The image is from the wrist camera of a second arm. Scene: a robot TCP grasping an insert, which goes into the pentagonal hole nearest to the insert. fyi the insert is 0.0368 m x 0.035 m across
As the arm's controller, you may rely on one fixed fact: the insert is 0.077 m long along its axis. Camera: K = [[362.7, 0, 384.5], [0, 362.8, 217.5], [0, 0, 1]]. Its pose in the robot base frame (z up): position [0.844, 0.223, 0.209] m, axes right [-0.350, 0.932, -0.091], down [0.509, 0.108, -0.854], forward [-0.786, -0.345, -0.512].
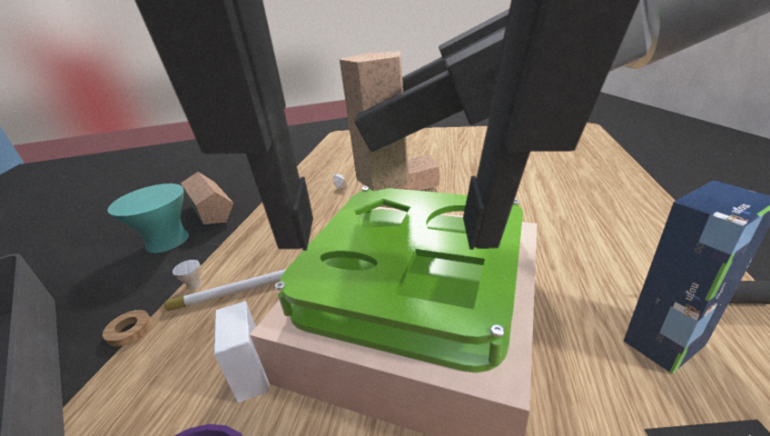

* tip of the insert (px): (384, 178)
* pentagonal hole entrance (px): (381, 213)
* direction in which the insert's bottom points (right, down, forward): [0.09, 0.85, 0.51]
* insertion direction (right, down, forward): [0.09, 0.85, 0.51]
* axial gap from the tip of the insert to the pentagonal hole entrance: 19.9 mm
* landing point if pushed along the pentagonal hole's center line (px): (387, 204)
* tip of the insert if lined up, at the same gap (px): (378, 186)

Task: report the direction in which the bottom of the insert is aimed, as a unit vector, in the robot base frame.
[0.00, 0.00, -1.00]

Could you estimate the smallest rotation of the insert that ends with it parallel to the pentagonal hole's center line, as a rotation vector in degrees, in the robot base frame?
[0, 0, 0]

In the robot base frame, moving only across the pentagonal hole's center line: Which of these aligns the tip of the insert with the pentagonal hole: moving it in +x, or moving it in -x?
+x

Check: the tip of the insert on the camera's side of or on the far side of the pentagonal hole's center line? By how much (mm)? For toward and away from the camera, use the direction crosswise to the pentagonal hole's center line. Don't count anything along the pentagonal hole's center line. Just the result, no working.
11.9 mm to the far side

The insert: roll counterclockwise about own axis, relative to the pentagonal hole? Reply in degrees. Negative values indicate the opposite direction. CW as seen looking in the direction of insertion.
16

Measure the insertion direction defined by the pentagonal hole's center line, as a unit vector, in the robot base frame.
[0.00, 0.00, -1.00]
